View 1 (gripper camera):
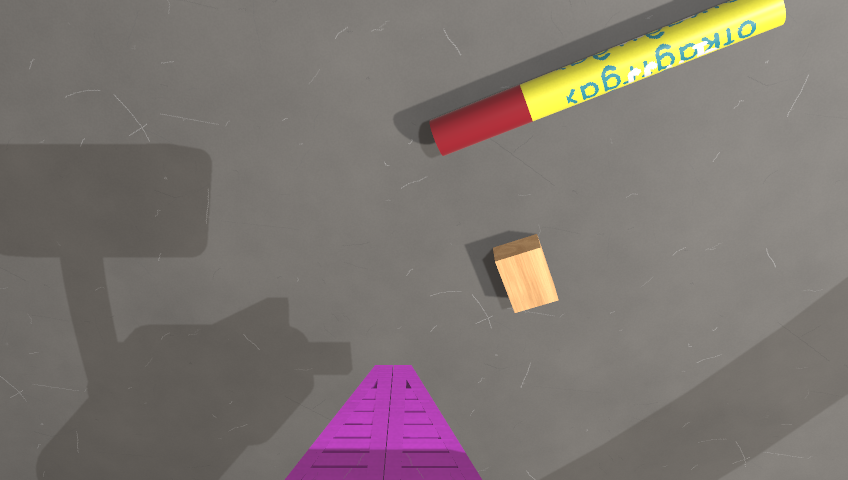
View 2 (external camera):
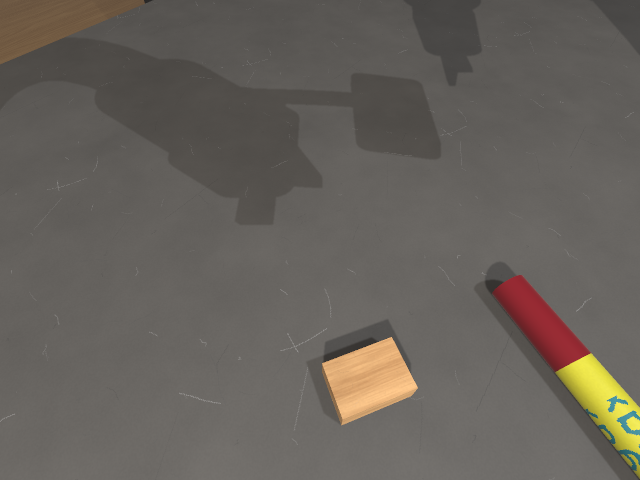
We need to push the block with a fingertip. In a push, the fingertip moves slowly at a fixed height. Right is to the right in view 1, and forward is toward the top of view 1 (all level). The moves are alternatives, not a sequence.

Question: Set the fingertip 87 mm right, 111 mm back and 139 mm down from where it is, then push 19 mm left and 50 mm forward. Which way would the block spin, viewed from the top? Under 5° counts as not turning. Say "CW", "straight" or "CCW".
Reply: CCW

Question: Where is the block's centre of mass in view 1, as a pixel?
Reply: (525, 274)

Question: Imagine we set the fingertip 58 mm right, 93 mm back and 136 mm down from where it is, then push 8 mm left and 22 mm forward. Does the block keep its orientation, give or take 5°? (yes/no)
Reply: no

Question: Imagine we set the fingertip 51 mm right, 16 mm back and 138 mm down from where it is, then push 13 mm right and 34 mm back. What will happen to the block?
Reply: It slides, and turns clockwise by about 25° (seen from above).

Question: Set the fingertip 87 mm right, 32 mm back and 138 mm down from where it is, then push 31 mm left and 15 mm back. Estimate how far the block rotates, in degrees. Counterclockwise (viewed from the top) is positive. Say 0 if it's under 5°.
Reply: 30

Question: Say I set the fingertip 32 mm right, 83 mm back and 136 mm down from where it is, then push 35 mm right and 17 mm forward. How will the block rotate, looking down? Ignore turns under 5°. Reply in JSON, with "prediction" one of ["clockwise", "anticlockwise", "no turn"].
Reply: {"prediction": "anticlockwise"}

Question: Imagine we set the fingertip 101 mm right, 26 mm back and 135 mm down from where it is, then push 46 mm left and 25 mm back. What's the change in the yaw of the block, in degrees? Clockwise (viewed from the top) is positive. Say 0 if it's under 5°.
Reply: -34
